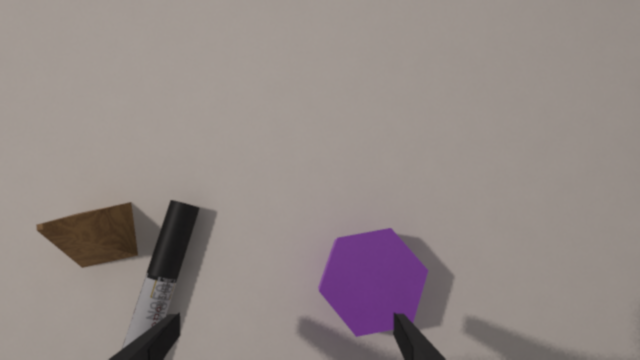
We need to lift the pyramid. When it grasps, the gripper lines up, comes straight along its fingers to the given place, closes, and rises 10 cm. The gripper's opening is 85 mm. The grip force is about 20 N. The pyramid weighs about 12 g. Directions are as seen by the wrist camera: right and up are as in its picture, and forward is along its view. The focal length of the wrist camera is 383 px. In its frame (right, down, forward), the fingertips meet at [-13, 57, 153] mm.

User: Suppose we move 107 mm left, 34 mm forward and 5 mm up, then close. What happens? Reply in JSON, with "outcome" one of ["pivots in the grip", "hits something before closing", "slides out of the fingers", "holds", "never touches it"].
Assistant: {"outcome": "never touches it"}

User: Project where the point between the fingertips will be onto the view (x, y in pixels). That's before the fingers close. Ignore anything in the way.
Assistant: [75, 286]
